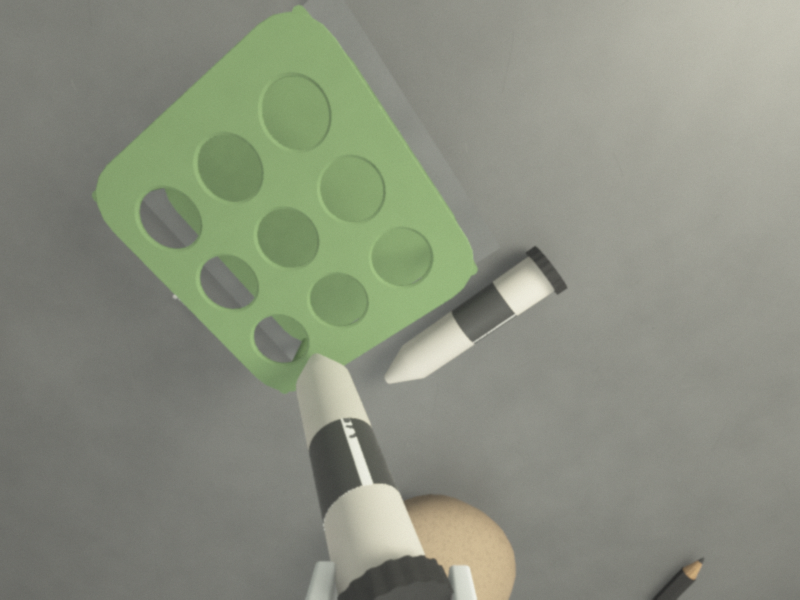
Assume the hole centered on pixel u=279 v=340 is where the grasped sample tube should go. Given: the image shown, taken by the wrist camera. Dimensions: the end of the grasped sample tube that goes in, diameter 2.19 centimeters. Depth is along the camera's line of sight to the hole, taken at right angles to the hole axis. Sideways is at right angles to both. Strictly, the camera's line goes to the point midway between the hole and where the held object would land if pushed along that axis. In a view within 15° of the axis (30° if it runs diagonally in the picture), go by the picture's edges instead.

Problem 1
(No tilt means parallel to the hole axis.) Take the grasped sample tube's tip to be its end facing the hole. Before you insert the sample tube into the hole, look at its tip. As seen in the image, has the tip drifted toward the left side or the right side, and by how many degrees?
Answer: The left side, 19 degrees

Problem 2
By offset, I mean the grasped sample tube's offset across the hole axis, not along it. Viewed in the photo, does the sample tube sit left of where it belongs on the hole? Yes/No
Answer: No

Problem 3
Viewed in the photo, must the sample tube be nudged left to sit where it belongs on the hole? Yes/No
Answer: Yes
